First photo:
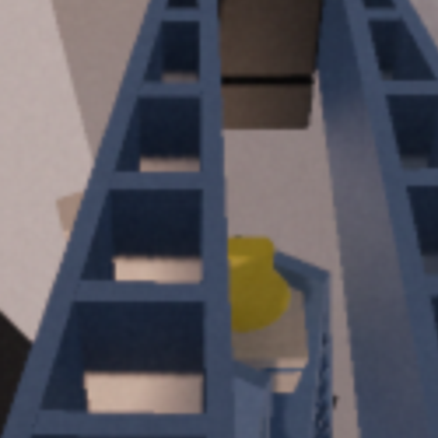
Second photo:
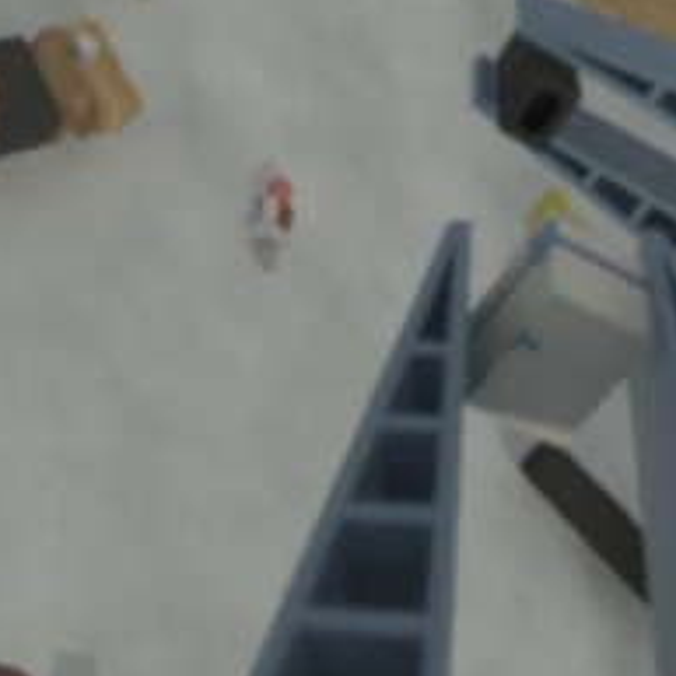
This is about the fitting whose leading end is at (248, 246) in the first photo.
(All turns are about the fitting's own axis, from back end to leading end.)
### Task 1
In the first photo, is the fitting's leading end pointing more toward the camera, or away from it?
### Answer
toward
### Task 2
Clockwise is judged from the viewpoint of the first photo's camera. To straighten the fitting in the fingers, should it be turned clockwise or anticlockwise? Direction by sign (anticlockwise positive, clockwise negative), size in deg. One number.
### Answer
-29
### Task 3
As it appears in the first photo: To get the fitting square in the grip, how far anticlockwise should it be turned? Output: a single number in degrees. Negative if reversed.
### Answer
-29
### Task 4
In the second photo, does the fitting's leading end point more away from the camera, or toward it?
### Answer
away
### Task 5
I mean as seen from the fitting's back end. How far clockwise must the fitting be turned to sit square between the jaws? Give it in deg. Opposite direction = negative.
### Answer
-29
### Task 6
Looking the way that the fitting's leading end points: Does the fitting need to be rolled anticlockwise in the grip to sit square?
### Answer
yes
